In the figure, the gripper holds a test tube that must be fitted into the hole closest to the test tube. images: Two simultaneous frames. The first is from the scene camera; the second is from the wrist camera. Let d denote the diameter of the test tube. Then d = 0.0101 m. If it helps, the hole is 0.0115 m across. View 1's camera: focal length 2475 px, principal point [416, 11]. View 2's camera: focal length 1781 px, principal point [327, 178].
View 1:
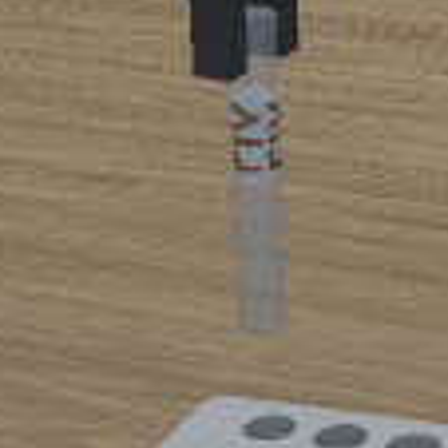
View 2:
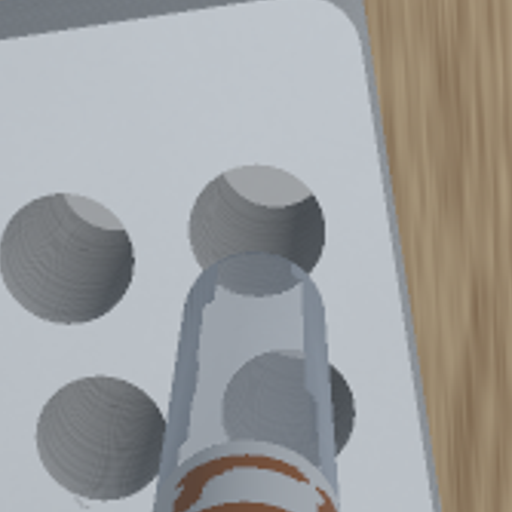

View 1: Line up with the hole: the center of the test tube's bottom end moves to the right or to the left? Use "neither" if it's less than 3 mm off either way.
neither
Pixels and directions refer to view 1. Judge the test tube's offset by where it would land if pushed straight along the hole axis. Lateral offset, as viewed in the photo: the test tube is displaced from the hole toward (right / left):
Right
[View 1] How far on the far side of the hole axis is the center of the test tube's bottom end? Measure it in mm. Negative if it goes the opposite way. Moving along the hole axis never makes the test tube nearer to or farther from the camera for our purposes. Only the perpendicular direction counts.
+1
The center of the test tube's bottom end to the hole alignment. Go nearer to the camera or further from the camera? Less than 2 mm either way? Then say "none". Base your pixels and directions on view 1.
none
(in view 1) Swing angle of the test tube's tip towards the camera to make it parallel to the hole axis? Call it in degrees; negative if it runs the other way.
-1
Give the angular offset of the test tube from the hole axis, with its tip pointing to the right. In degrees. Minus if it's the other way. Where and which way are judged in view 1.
-3
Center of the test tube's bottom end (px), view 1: [263, 327]
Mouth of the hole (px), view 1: [269, 427]
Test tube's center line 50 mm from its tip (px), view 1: [253, 97]
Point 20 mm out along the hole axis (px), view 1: [261, 341]
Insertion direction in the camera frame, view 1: [0.07, 0.95, 0.31]
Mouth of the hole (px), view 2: [257, 231]
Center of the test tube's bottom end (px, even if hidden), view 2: [254, 314]
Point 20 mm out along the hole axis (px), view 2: [240, 303]
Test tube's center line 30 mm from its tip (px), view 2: [247, 497]
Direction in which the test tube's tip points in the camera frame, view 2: [-0.03, -0.26, 0.96]
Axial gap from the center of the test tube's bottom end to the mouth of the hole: 23 mm
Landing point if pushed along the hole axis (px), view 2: [270, 231]
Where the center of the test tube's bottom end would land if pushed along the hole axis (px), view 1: [272, 425]
